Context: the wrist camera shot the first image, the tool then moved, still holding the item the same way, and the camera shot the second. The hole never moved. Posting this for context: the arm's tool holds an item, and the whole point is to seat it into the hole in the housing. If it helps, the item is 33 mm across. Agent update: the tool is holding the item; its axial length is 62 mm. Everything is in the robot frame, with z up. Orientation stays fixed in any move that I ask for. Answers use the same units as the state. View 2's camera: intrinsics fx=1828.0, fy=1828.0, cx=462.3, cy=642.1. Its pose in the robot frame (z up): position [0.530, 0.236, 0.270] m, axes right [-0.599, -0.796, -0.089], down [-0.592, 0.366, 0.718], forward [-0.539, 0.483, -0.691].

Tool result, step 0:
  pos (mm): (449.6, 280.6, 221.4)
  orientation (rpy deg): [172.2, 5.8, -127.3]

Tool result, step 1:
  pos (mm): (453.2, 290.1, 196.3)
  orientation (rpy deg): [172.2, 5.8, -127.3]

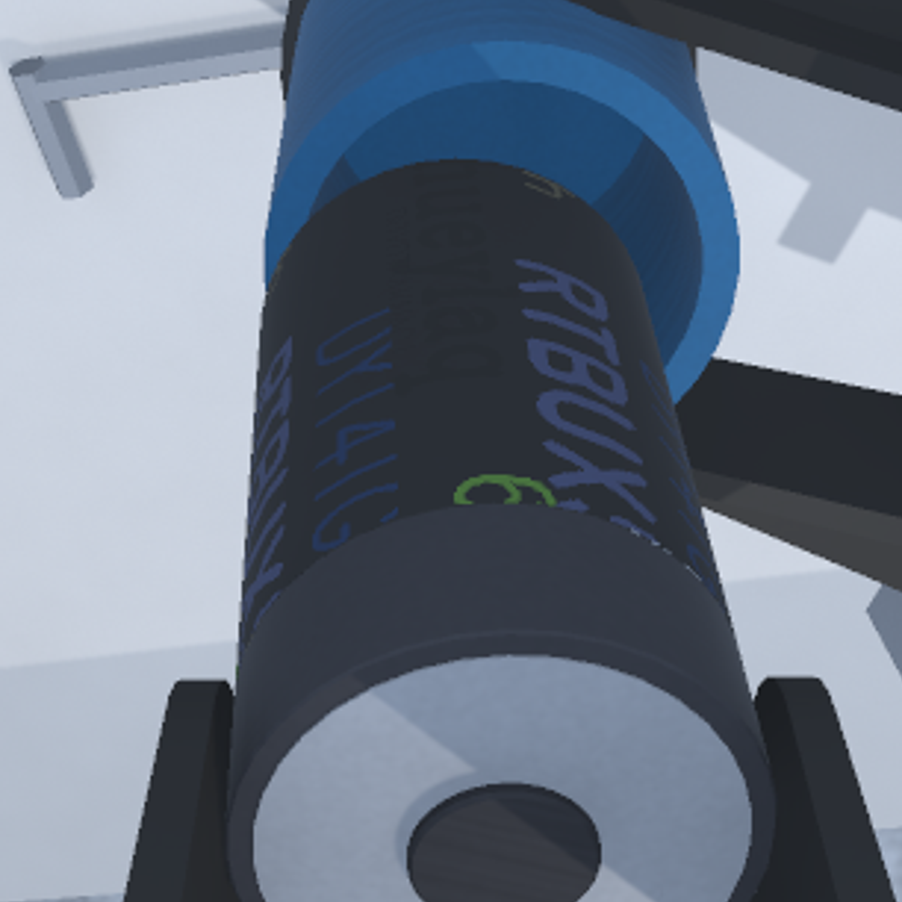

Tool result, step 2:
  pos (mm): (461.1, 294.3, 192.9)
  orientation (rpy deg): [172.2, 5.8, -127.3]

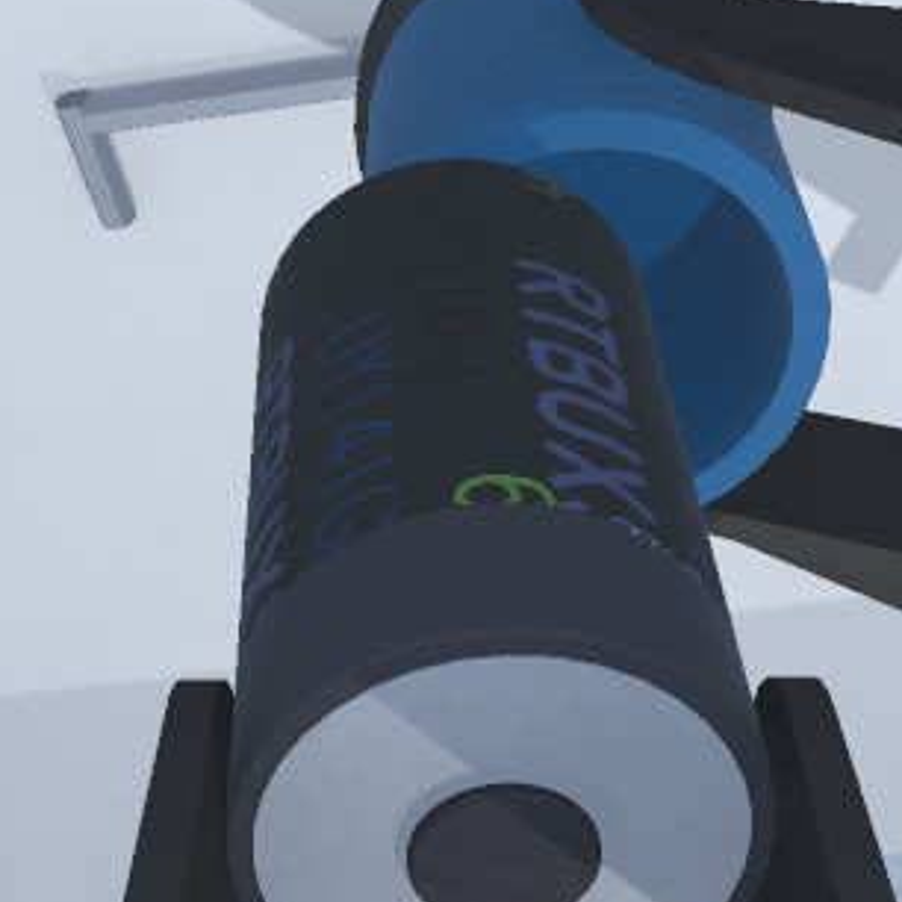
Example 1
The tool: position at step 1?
(453.2, 290.1, 196.3)
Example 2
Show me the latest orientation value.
[172.2, 5.8, -127.3]
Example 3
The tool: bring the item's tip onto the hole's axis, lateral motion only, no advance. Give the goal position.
(453.5, 285.3, 191.8)
